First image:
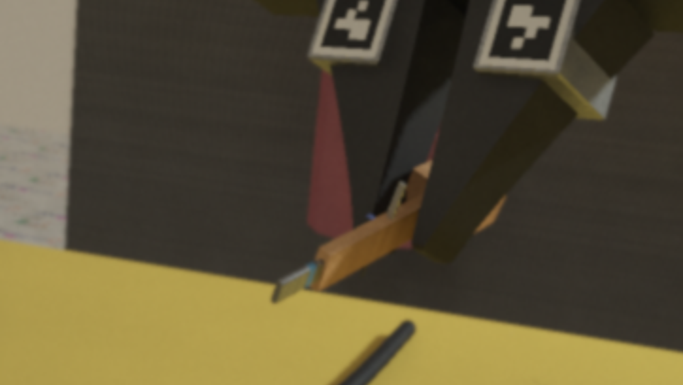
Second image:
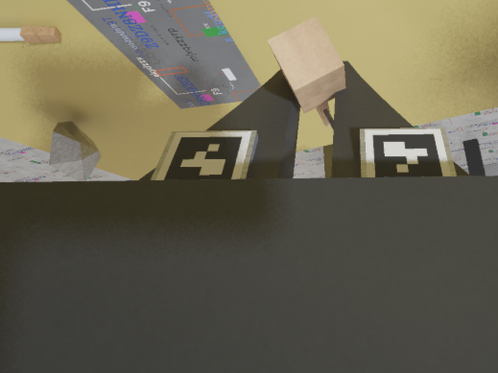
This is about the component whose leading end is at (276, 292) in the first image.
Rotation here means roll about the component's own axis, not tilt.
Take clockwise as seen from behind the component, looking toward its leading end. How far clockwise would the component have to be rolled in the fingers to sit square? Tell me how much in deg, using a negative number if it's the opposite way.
28
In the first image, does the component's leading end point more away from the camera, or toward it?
toward
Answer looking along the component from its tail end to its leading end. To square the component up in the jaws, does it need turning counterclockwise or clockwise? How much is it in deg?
28 deg clockwise
